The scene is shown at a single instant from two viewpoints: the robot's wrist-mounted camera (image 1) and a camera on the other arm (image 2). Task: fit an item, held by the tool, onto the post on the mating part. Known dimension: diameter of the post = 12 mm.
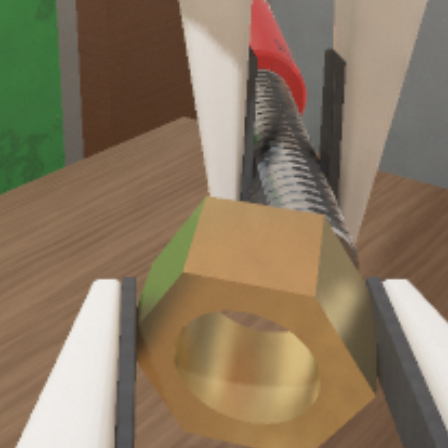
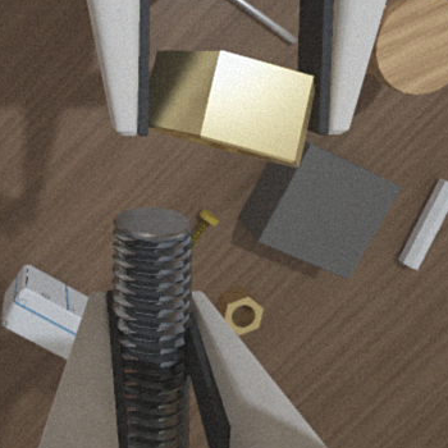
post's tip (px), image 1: [309, 269]
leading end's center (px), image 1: [261, 281]
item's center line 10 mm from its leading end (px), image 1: [245, 366]
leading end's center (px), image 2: [219, 146]
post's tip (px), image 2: [152, 219]
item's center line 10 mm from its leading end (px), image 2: [236, 74]
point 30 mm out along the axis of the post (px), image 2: [154, 16]
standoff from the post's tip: 12.5 mm
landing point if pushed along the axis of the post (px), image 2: [217, 238]
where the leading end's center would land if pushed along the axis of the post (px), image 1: [246, 212]
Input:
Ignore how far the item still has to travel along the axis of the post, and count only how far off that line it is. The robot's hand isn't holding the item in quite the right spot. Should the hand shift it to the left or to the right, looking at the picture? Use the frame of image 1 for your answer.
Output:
It should shift it to the right.
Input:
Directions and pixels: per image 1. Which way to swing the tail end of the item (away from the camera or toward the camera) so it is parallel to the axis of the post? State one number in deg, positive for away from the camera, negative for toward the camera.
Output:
-5.7
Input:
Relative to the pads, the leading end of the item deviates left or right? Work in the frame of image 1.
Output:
right
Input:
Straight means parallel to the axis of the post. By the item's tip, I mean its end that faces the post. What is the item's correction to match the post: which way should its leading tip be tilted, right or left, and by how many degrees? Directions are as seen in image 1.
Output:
Left, 17.5 degrees
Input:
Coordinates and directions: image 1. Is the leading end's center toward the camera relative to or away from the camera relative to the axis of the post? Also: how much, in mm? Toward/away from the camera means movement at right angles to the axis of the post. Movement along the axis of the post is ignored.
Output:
toward, 8.9 mm
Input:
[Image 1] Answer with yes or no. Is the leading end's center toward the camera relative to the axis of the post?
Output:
yes
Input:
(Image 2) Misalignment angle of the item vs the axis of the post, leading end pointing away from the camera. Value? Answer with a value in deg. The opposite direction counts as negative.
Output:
-13.5
